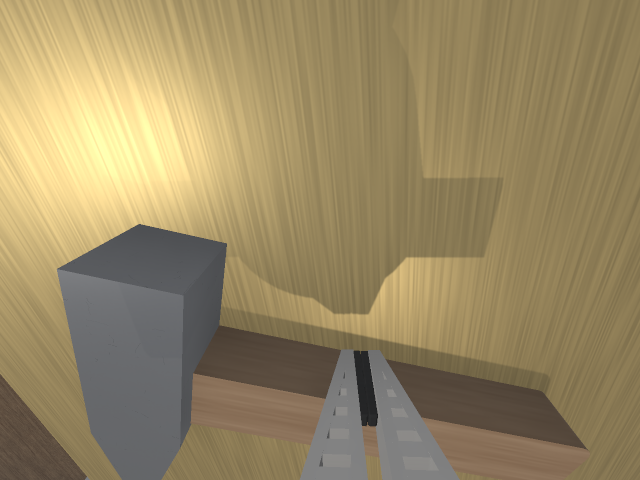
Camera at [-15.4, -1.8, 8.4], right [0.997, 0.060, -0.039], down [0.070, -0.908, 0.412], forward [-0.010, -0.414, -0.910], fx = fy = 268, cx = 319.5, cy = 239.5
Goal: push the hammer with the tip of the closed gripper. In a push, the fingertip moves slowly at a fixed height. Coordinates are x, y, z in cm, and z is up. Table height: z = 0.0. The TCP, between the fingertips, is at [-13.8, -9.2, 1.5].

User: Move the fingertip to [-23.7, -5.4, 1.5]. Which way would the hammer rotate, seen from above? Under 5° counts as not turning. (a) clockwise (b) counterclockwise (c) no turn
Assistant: b

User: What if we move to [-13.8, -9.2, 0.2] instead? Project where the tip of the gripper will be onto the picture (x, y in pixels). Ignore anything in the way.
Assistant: [357, 328]

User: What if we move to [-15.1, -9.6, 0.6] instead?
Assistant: [321, 339]
